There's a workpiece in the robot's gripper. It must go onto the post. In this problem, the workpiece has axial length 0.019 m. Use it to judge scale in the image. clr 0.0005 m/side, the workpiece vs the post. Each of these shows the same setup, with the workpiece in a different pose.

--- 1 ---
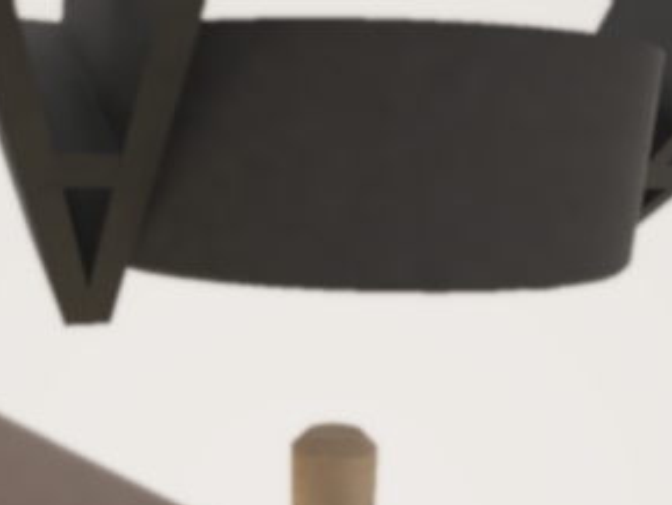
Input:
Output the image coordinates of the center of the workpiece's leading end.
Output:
[360, 256]

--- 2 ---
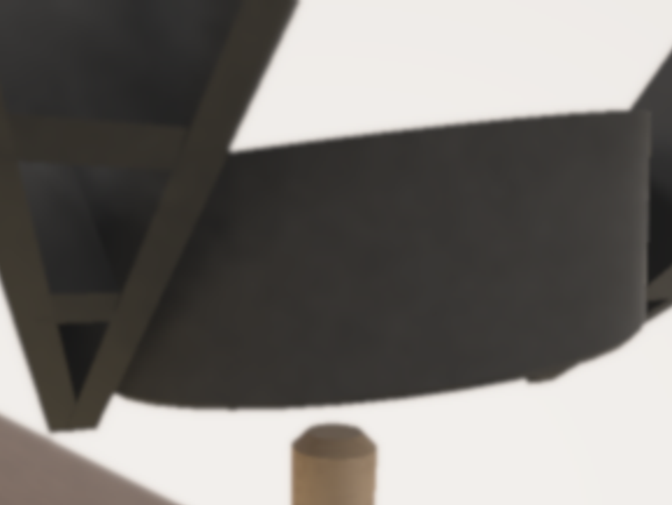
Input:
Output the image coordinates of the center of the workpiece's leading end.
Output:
[365, 348]

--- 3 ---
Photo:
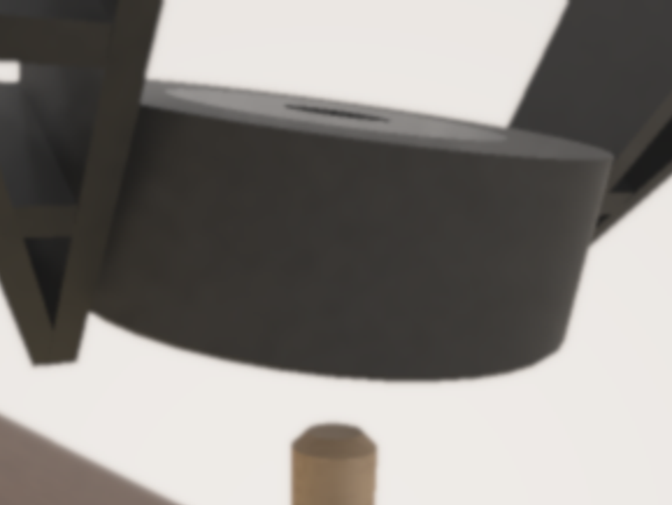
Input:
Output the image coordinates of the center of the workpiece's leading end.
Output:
[315, 299]

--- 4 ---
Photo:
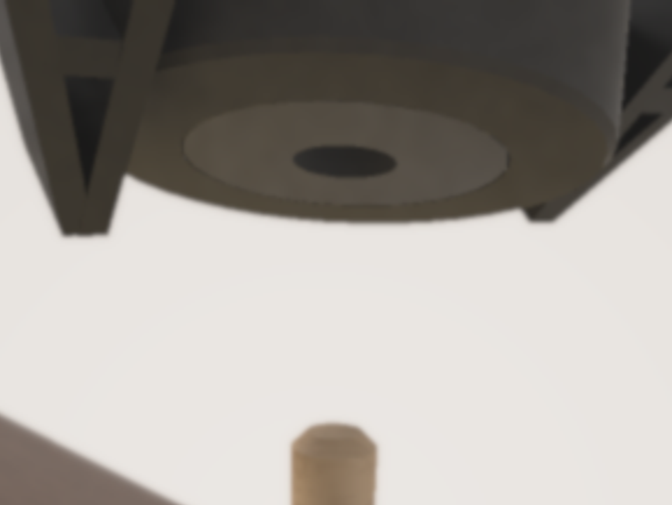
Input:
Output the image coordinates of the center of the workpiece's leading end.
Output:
[344, 162]

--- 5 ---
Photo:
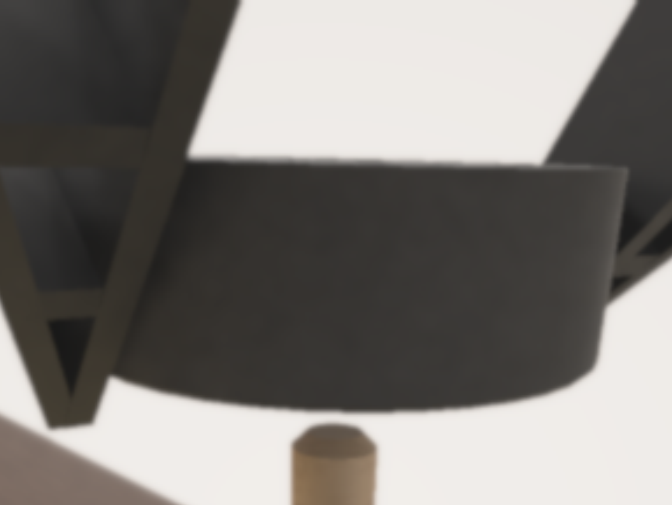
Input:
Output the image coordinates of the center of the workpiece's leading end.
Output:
[337, 347]

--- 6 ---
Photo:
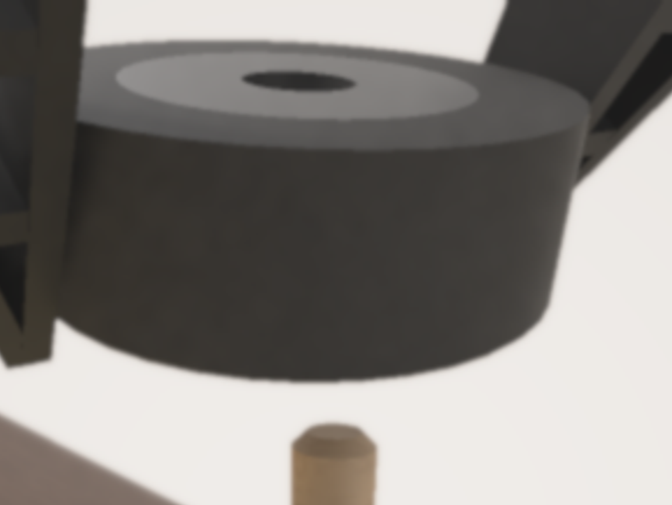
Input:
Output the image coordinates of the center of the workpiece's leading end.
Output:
[293, 274]

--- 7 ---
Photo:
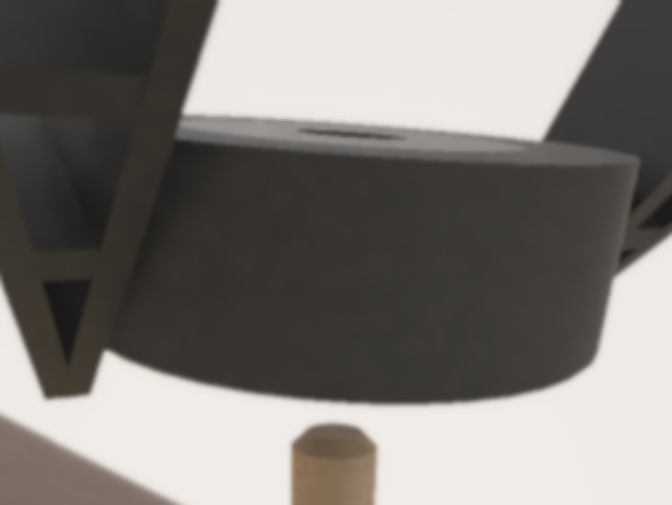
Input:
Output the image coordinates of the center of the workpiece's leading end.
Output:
[337, 325]

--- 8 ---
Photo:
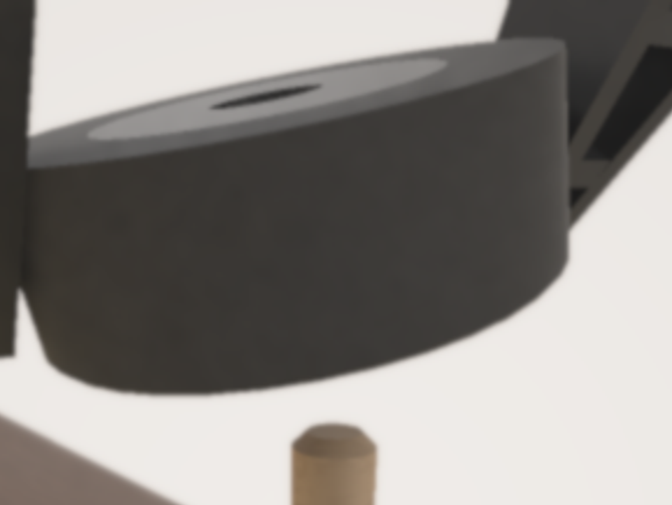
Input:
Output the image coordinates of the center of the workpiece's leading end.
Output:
[301, 292]
